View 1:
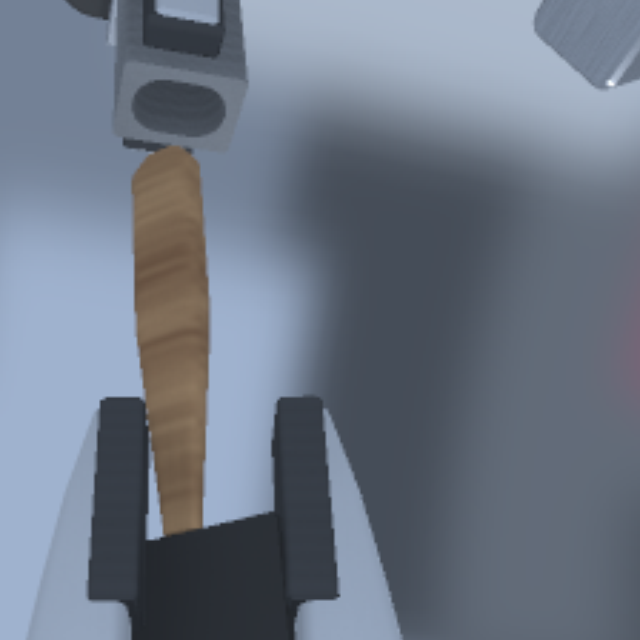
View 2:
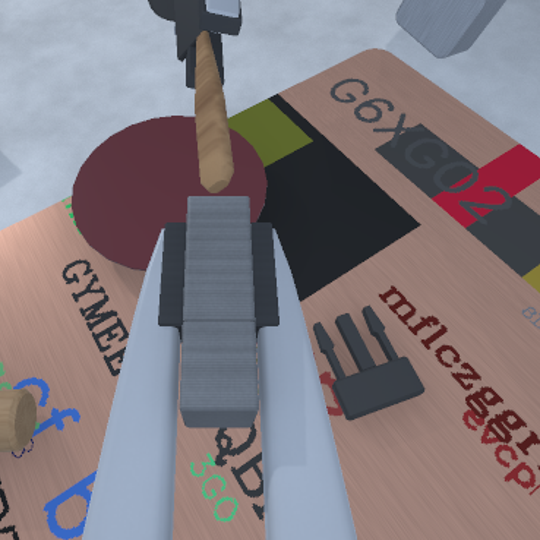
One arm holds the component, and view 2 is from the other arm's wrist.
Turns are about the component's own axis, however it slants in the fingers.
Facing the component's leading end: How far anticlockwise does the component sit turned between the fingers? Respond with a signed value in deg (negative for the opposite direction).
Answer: -27
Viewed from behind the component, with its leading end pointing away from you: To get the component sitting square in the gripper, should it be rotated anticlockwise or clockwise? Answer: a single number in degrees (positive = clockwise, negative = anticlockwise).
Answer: 27
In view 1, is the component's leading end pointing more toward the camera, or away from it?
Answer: away
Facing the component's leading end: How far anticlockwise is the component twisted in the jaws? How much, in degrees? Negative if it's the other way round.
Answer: -27
